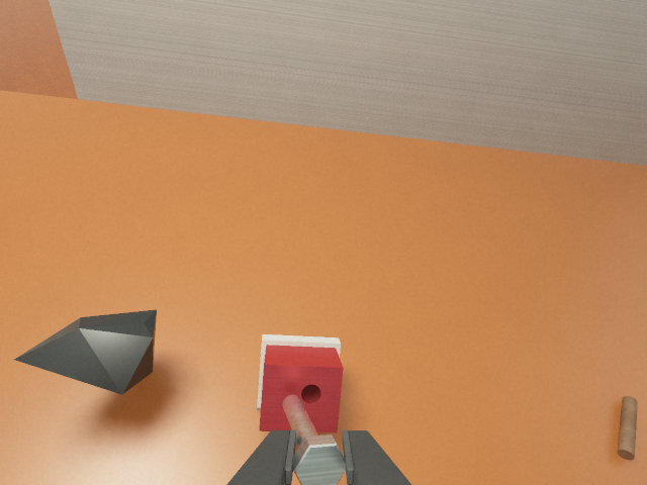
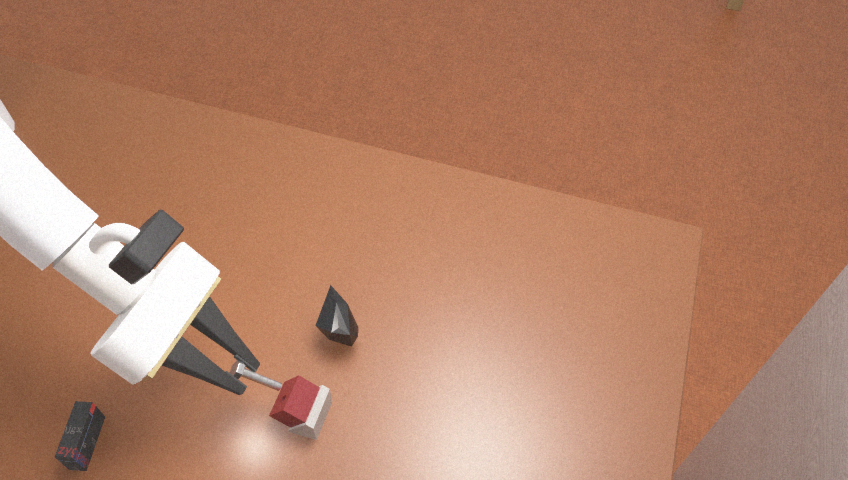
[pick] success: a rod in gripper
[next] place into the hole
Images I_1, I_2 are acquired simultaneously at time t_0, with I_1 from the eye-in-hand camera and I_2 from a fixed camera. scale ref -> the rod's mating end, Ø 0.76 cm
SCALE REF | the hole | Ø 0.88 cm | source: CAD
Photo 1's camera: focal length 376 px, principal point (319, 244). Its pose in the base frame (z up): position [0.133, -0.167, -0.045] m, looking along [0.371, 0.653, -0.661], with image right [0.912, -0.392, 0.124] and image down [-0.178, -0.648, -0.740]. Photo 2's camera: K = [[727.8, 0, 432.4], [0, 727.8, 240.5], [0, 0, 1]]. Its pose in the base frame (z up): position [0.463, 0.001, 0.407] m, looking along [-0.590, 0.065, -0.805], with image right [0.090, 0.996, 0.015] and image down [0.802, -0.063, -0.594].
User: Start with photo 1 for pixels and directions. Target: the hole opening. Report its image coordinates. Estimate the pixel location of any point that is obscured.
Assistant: (311, 393)

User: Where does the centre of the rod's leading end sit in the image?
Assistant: (291, 403)

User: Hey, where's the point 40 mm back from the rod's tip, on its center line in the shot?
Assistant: (316, 457)

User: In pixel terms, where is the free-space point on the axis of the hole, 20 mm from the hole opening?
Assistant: (315, 419)

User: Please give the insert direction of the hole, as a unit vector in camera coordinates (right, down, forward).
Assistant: [-0.10, -0.10, 0.99]

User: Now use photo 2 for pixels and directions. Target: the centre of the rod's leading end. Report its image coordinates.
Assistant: (279, 386)

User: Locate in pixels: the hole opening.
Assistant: (283, 399)

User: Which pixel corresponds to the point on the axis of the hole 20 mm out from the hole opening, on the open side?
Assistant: (264, 388)

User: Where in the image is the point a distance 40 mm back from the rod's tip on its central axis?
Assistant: (240, 371)

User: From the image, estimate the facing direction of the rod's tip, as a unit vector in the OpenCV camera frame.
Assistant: [0.74, 0.44, 0.51]

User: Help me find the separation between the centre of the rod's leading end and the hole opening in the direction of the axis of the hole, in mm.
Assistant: 7 mm

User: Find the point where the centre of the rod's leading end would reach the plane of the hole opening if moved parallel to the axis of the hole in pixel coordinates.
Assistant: (286, 390)

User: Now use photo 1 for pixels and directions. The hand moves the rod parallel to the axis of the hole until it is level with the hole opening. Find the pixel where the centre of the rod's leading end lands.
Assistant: (291, 395)

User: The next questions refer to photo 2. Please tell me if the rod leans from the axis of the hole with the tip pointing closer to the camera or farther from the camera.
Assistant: Farther

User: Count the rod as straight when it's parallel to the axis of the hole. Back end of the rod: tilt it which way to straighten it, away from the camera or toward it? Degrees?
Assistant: Away from the camera, 8.5°

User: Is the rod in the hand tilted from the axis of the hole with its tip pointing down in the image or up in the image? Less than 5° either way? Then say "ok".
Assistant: Up

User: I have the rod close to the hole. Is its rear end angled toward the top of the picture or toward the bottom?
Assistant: Bottom

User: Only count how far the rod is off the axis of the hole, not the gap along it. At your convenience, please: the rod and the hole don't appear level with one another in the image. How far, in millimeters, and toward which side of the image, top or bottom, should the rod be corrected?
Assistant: Toward the bottom, 8 mm

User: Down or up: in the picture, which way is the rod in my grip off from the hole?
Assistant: up

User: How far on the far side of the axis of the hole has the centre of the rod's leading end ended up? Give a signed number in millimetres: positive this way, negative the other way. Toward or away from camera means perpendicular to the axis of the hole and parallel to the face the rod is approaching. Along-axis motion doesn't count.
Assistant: 4

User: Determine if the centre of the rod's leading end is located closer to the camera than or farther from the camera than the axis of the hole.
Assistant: Farther
